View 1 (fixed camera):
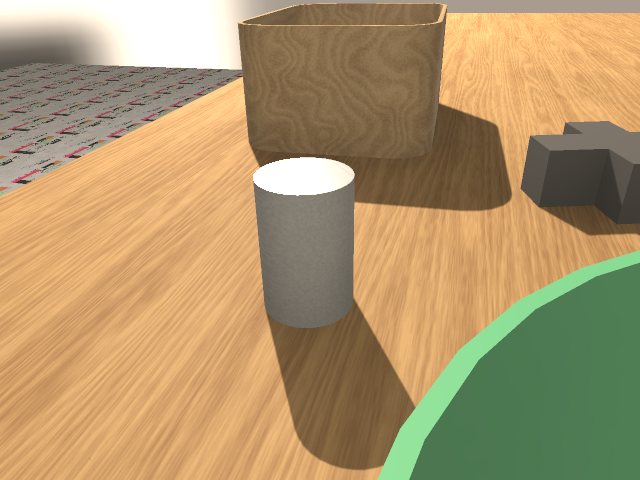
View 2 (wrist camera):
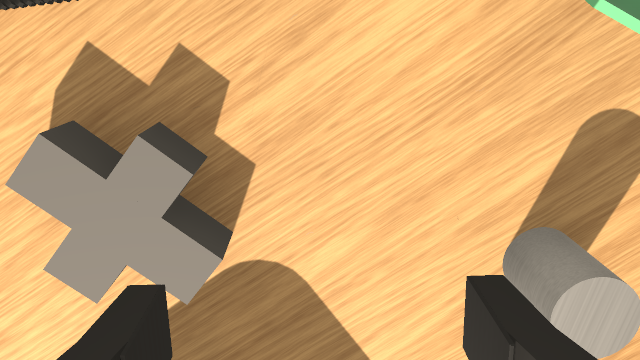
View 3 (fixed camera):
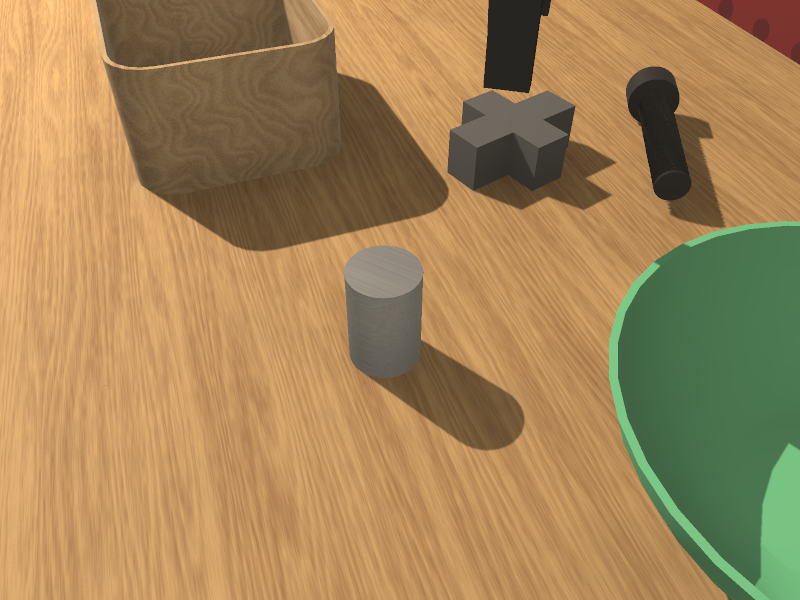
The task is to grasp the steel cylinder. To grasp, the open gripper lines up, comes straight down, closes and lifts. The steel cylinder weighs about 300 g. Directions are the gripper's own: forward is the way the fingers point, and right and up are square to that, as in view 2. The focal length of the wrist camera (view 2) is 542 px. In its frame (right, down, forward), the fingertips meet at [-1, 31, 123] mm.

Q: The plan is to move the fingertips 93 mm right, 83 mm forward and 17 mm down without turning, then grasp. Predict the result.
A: It slips out as the fingers close.

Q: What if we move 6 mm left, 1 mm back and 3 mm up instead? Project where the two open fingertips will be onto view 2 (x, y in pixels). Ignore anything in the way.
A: [139, 309] and [438, 300]

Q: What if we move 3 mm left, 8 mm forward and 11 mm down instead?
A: [170, 343] and [441, 335]

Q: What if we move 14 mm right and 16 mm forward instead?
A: [241, 287] and [503, 280]

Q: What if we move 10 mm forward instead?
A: [179, 299] and [452, 291]

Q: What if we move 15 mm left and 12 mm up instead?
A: [95, 274] and [399, 265]

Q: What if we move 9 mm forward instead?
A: [178, 300] and [453, 292]
